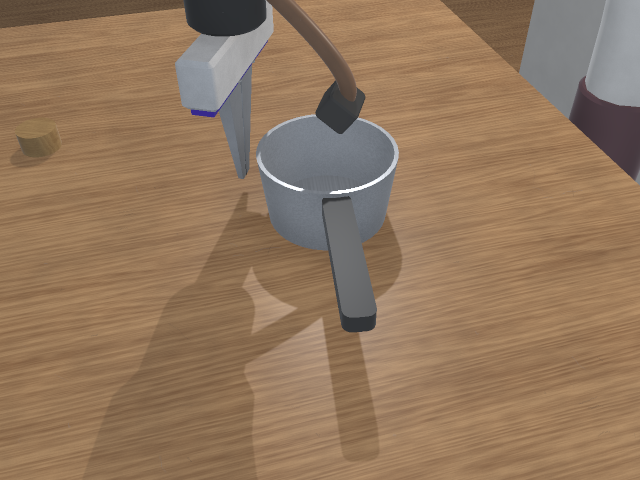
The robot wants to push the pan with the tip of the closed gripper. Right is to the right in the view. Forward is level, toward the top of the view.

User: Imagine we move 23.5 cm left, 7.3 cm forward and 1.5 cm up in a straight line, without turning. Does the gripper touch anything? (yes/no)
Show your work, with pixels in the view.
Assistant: Path of the gripper's tip: (244, 174) to (8, 120)
Height above the table: 1.6 cm to 3.1 cm
Nothing is in the way.
Answer: no
